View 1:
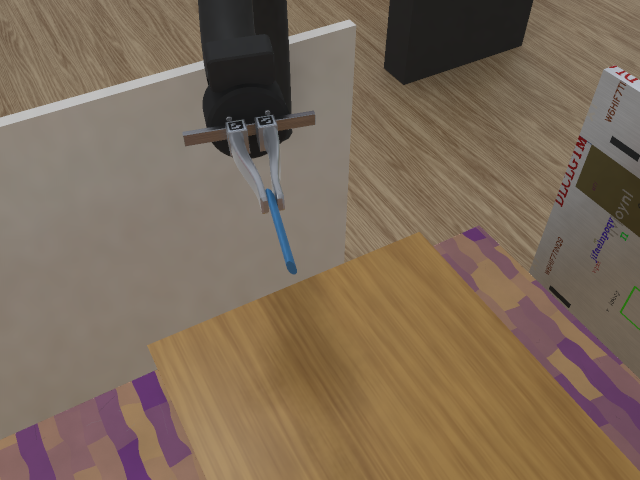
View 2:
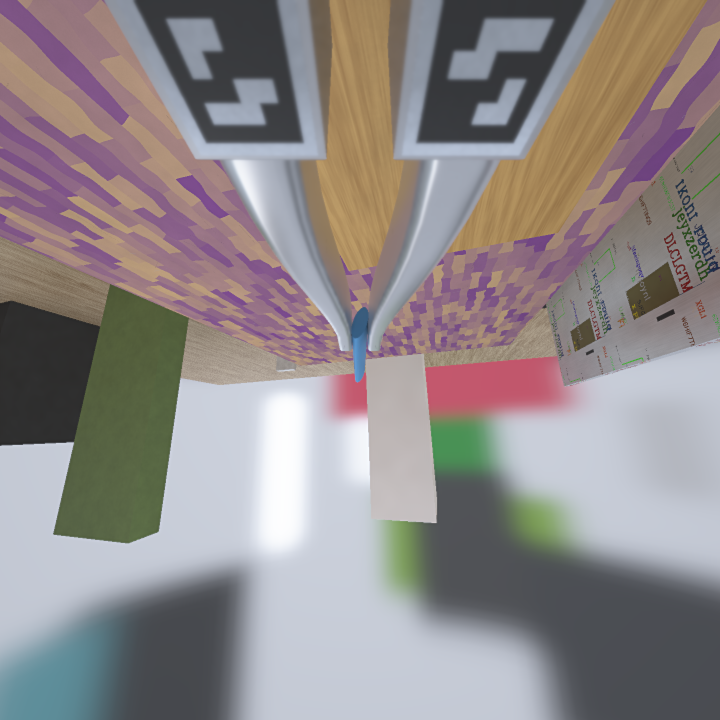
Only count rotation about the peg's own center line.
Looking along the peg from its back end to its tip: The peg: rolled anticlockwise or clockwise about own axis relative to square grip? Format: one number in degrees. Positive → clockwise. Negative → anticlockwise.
17
